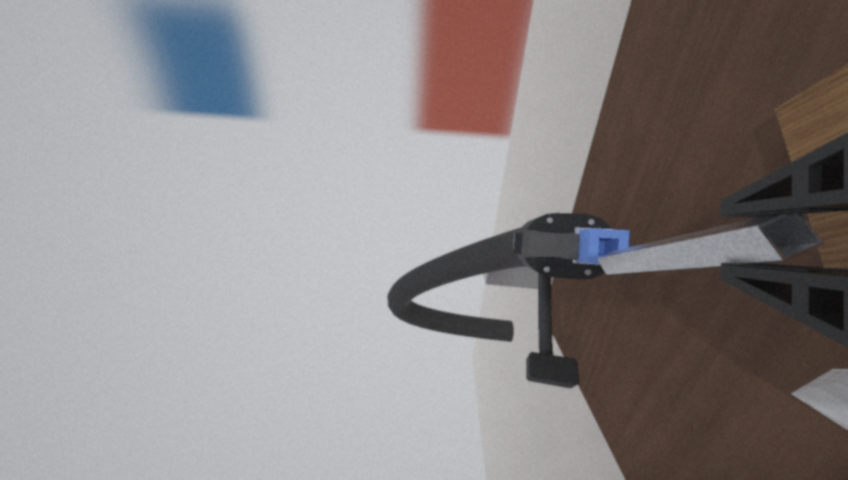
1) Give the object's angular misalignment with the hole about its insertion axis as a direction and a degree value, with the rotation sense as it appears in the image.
anticlockwise 30 deg
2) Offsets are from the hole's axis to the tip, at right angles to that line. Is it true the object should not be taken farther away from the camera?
No
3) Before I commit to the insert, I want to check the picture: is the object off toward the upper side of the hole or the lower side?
It's off toward the lower side in the picture.
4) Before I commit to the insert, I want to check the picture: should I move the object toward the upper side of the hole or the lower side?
Move it toward the upper side in the picture.
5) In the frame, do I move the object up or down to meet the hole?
up
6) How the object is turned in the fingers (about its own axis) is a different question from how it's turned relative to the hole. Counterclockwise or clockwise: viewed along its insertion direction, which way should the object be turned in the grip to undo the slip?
It should be turned clockwise in the grip.
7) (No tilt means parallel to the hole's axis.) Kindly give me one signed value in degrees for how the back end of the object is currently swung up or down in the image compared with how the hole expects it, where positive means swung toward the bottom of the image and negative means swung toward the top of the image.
-9°
